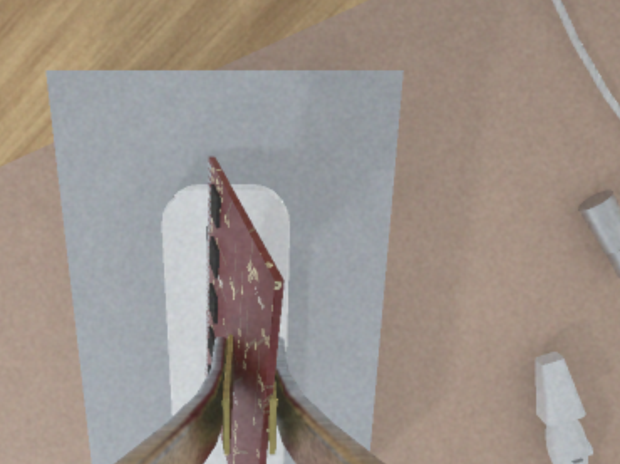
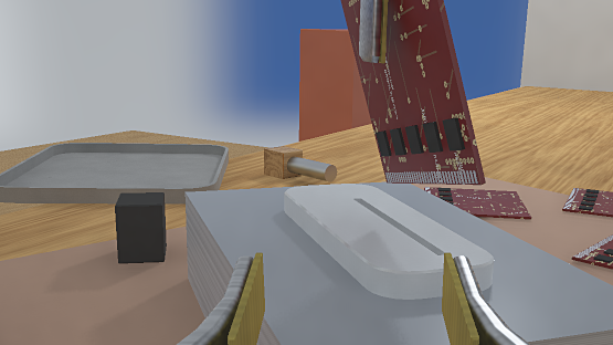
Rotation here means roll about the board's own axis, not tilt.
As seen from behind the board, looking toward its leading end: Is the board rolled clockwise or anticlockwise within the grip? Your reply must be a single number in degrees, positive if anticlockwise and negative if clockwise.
-3
